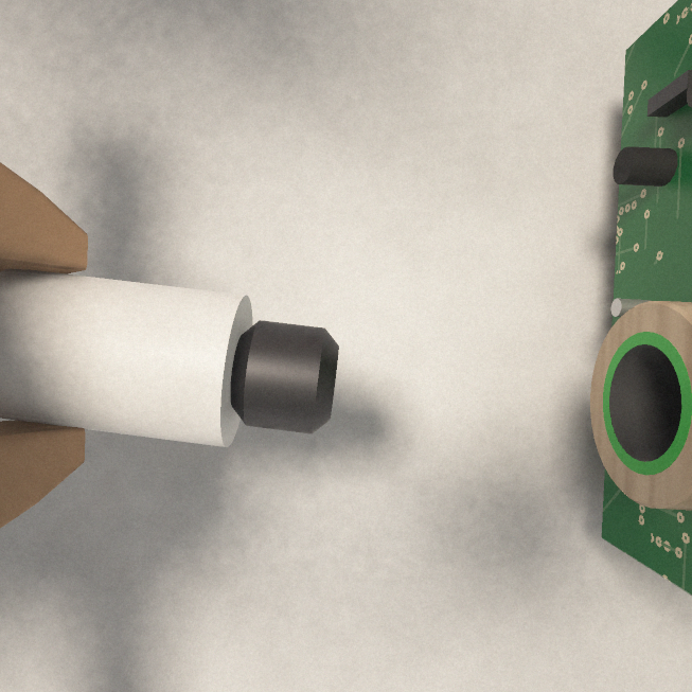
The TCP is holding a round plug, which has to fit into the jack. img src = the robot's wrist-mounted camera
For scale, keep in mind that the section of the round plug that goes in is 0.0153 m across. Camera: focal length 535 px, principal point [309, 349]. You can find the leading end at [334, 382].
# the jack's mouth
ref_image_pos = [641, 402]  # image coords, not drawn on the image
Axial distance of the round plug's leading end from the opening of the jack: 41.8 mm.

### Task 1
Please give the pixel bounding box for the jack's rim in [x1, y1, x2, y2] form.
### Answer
[609, 344, 682, 461]
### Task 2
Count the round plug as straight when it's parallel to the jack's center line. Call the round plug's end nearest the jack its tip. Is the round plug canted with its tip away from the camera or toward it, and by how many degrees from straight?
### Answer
Tip toward the camera, 2°
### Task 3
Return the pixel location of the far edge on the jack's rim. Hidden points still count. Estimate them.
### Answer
[609, 400]
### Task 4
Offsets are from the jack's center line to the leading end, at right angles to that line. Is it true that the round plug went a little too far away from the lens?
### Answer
Yes
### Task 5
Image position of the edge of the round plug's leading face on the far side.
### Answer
[333, 382]
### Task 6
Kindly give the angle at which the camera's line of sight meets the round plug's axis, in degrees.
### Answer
89
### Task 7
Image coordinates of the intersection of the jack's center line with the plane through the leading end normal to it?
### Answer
[335, 386]
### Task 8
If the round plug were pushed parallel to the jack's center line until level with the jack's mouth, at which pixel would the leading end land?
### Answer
[625, 398]
